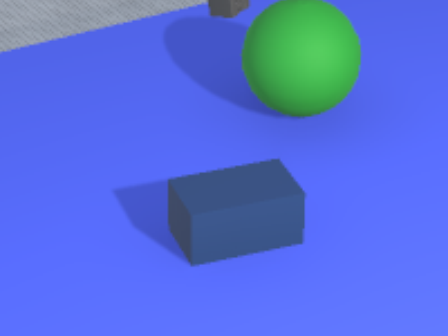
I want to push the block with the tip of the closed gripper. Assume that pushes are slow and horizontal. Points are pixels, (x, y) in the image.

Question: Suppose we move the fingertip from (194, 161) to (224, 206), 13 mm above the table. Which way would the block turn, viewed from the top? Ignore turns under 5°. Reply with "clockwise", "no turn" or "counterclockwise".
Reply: counterclockwise
